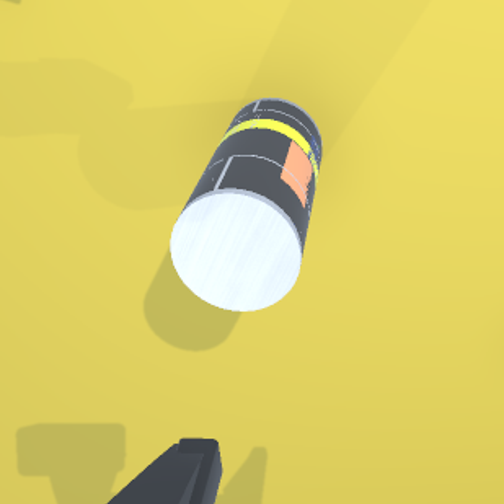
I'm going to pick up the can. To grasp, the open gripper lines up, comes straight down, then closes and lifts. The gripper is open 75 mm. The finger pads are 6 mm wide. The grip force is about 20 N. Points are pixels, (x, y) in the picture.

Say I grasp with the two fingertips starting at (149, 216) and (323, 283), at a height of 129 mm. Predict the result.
It's held firmly, and lifts cleanly.
